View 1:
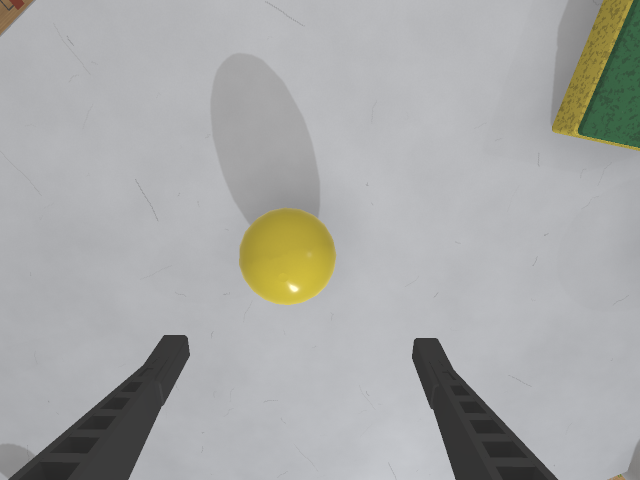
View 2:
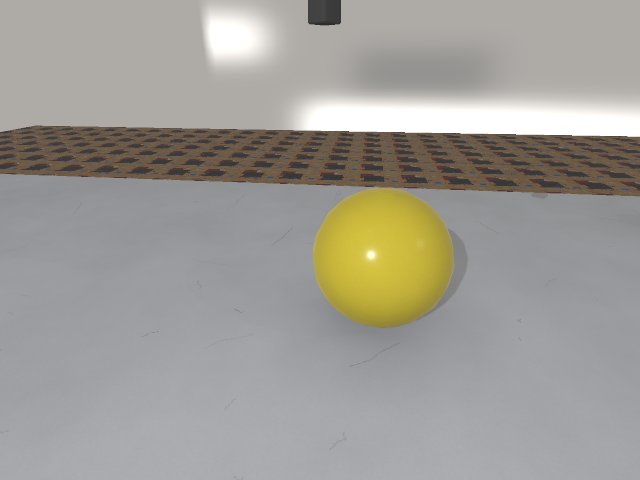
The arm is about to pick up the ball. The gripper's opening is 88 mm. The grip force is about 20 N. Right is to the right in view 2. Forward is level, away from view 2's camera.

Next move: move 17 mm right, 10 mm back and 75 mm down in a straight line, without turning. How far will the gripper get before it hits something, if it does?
About 69 mm
